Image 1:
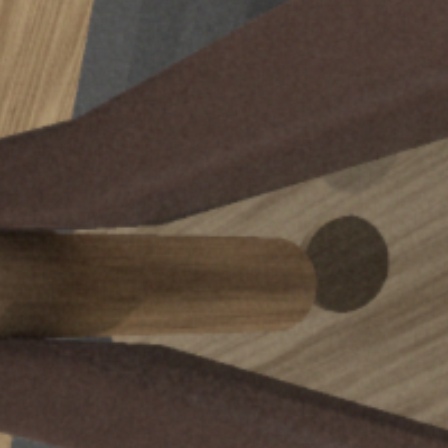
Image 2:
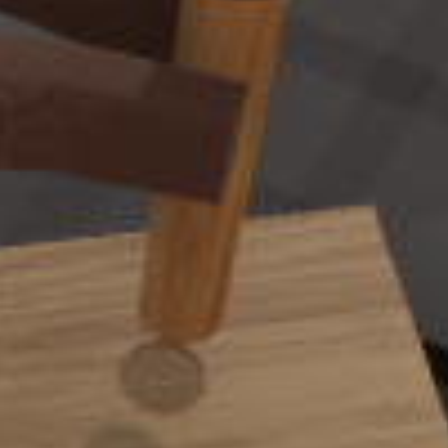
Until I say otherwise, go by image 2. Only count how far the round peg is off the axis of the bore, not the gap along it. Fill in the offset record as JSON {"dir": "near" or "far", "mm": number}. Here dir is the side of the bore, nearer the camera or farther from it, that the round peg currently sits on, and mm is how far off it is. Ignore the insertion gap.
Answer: {"dir": "far", "mm": 3.4}
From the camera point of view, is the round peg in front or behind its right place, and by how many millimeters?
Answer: Behind, 3.4 mm
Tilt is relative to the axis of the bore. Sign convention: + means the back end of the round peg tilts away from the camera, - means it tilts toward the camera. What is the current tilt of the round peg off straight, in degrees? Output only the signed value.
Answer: +3
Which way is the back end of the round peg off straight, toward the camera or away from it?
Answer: Away from the camera, by 3°.
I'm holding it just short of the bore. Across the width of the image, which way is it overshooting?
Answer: To the right.
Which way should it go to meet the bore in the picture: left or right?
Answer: Left
